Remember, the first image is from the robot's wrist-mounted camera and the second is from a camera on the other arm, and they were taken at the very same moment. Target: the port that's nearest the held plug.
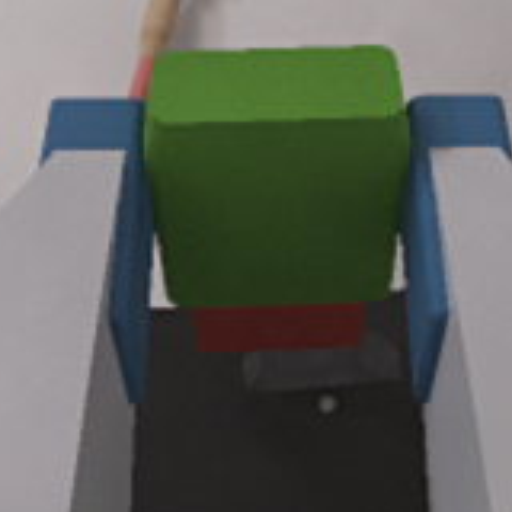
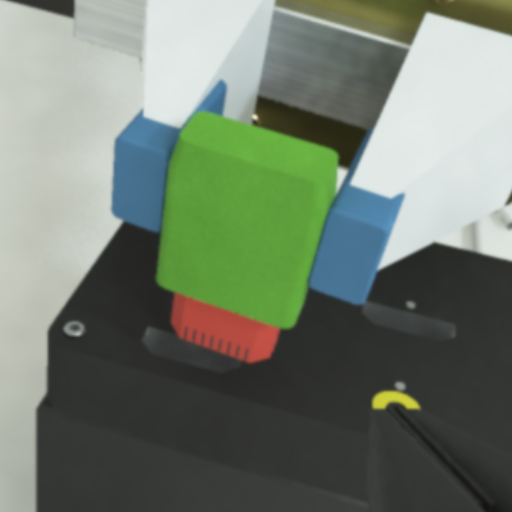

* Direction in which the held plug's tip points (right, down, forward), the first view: [0.00, 0.74, 0.67]
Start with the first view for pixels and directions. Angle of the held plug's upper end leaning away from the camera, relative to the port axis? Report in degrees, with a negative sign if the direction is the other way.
7
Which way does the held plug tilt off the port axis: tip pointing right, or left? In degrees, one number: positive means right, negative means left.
4
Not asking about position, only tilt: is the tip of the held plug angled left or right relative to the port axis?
Right
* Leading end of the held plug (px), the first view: (278, 326)
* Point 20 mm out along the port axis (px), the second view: (202, 273)
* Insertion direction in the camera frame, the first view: [-0.05, 0.65, 0.76]
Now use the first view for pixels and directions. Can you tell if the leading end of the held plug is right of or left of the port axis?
Left
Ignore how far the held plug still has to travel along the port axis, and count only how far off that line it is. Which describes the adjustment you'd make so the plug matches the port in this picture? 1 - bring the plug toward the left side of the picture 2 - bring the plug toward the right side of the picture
2
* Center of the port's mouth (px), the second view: (191, 351)
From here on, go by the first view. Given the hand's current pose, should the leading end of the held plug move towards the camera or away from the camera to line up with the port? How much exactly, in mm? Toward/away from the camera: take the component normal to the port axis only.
1 mm towards
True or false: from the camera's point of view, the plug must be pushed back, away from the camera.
False
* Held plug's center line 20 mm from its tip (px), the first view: (277, 238)
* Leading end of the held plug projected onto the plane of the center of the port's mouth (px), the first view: (275, 348)
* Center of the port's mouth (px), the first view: (321, 359)
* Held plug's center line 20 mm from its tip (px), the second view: (235, 264)
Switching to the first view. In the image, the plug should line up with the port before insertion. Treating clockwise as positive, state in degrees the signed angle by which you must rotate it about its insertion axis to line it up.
-4°
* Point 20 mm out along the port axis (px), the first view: (333, 297)
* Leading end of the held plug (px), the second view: (220, 338)
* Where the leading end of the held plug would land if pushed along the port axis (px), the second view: (215, 365)
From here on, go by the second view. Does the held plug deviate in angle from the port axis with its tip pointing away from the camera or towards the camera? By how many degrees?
8° away
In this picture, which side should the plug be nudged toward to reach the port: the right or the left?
It should be nudged toward the left.
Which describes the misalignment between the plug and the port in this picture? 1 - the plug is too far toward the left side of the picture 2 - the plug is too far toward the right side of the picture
2
